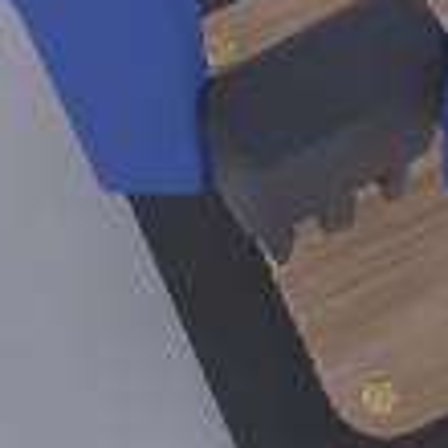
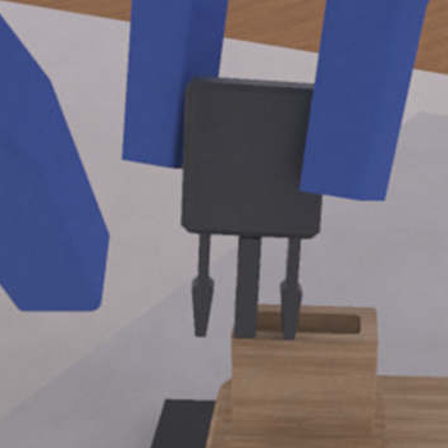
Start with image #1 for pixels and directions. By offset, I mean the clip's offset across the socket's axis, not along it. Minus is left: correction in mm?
5.6 mm
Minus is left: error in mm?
-5.6 mm
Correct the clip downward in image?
No
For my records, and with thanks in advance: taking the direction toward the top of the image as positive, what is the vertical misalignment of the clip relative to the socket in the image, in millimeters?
-10.3 mm
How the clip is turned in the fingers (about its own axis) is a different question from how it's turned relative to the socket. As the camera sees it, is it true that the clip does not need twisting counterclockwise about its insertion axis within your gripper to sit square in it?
Yes
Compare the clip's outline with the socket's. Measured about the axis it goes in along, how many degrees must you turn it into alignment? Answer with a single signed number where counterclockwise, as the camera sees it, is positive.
-6 degrees
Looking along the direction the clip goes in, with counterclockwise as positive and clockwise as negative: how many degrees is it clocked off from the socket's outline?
6°
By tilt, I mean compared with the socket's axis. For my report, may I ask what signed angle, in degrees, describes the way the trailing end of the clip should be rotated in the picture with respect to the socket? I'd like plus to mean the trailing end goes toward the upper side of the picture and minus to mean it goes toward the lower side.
-9°
